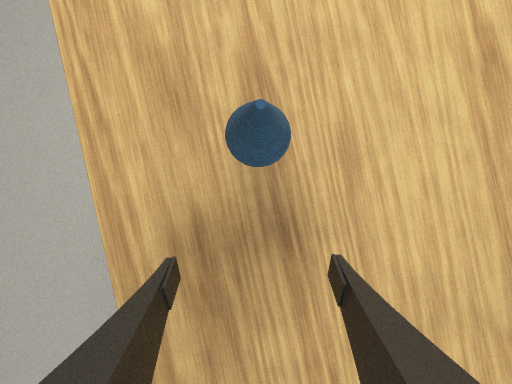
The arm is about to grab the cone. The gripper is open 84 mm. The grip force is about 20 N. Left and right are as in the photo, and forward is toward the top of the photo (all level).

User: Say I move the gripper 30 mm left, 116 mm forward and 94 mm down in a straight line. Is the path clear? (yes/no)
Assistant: no
